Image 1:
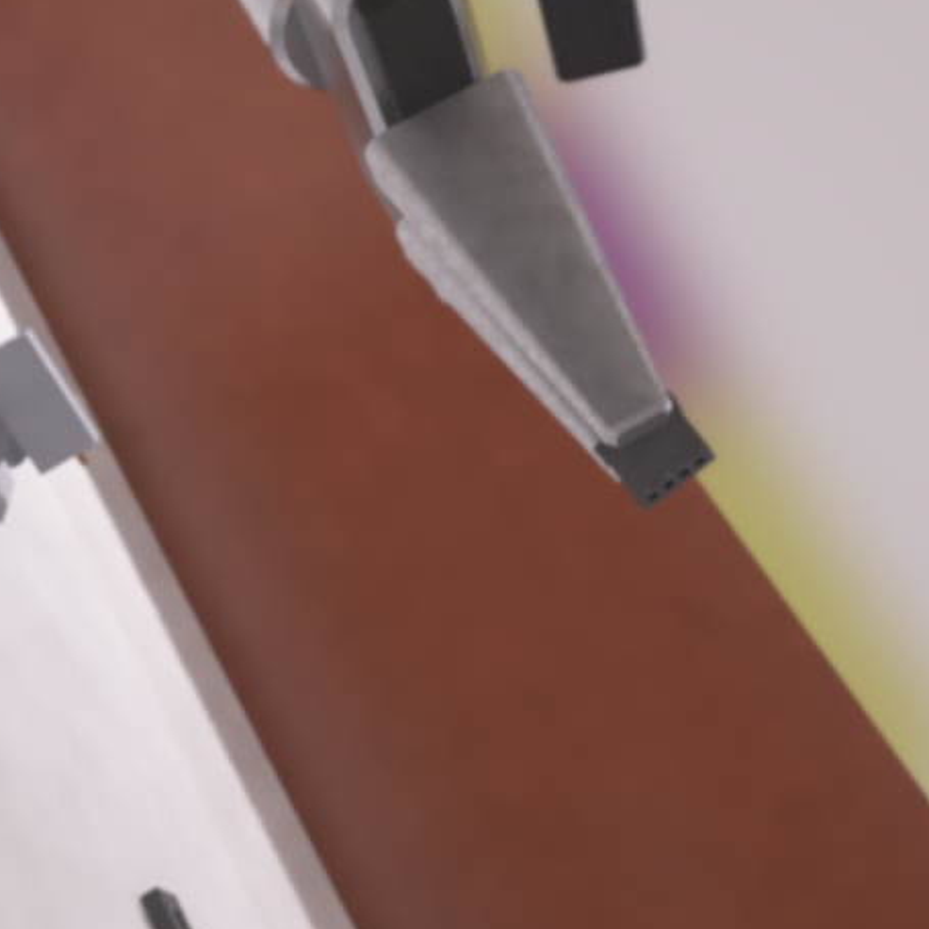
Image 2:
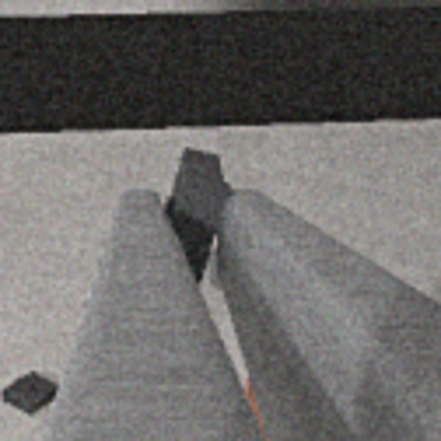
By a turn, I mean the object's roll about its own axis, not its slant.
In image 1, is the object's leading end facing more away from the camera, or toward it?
Toward
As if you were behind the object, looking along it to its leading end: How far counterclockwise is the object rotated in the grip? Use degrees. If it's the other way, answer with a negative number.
-12
